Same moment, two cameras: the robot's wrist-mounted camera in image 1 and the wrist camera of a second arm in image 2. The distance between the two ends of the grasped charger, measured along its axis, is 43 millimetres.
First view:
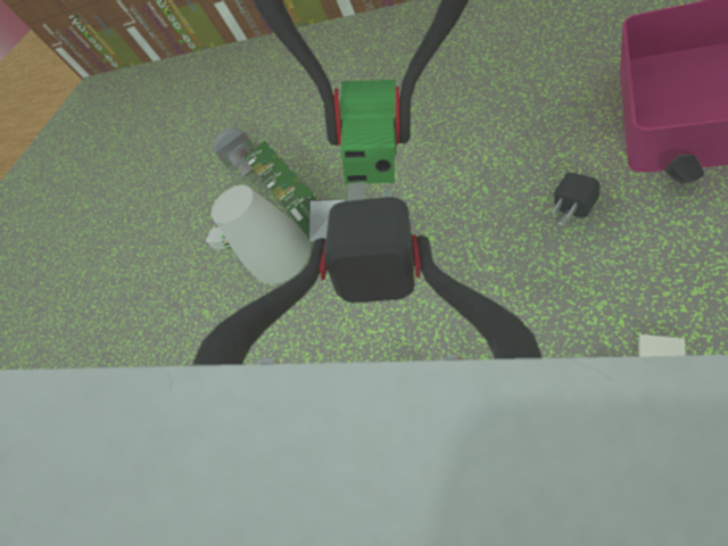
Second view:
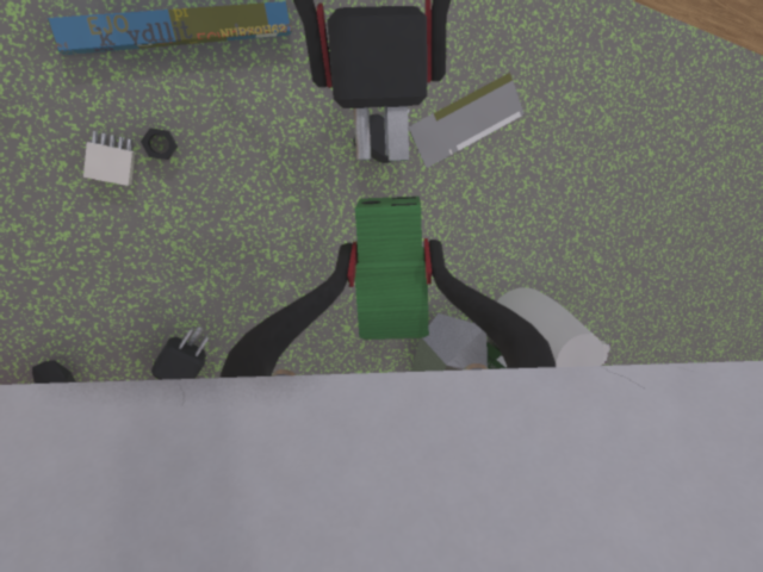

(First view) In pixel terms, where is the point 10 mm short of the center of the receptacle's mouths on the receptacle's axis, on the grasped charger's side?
(368, 183)
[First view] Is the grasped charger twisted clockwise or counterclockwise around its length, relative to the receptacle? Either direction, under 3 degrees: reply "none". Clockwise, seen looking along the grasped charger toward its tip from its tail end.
counterclockwise
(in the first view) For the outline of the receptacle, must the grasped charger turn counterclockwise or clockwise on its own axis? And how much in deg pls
clockwise, 6 degrees
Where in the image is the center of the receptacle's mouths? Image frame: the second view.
(388, 201)
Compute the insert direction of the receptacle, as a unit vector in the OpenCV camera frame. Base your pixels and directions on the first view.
[0.00, -0.80, 0.59]
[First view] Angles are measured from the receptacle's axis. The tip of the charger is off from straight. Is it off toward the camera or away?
away
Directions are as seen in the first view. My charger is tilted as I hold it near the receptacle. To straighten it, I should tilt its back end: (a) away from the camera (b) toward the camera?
a
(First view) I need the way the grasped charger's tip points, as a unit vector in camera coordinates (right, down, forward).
[0.01, -0.77, 0.63]
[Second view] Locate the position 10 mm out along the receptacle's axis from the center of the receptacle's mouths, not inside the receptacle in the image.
(387, 171)
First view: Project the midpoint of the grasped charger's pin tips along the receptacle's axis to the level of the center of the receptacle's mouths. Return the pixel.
(373, 171)
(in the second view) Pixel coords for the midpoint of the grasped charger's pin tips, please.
(381, 159)
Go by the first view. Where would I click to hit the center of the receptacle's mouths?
(368, 166)
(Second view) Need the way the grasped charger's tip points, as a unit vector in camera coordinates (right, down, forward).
[0.03, 0.92, 0.38]
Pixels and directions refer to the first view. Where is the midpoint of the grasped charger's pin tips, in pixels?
(373, 194)
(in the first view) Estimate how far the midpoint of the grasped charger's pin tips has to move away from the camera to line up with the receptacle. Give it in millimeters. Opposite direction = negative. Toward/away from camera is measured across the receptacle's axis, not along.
-2.5
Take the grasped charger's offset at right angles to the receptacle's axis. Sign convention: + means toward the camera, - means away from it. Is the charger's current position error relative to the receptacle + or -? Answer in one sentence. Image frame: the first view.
The error is -.
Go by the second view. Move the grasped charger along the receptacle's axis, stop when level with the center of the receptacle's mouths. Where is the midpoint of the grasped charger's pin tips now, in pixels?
(383, 200)
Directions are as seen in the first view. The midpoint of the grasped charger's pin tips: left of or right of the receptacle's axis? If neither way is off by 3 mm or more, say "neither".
neither
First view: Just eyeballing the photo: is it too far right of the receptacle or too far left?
It's too far right.
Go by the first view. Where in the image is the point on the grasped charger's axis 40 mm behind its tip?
(371, 273)
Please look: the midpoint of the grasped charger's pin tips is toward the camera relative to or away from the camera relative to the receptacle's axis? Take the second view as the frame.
away
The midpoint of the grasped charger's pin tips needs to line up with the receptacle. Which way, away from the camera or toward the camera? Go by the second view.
toward
